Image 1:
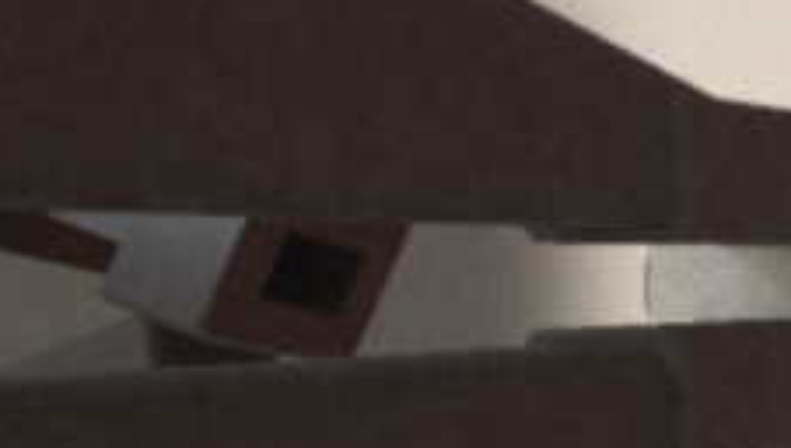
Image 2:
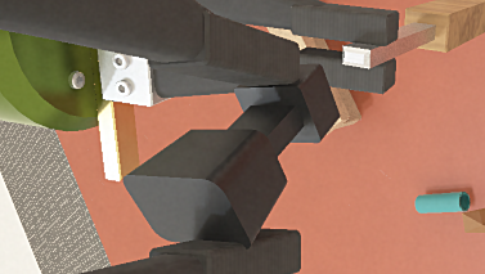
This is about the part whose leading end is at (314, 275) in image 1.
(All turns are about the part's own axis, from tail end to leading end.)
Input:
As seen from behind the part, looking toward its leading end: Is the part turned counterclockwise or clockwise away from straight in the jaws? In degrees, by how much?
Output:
Clockwise, 2°

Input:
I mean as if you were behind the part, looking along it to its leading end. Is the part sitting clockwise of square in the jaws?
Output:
Yes
